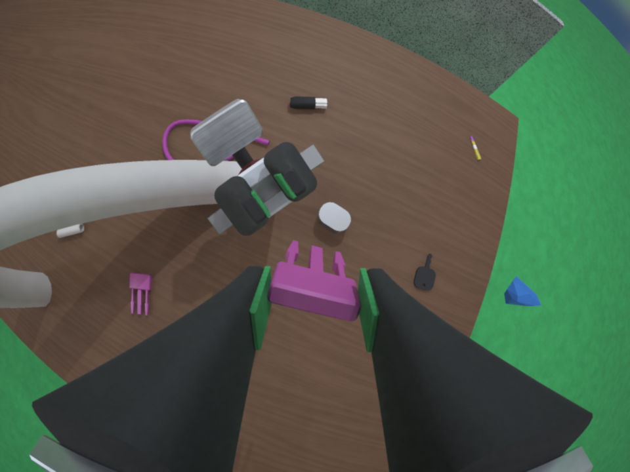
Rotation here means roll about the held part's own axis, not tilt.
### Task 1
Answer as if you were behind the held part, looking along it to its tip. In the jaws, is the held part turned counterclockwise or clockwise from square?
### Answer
clockwise
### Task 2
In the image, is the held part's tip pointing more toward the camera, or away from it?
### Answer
away
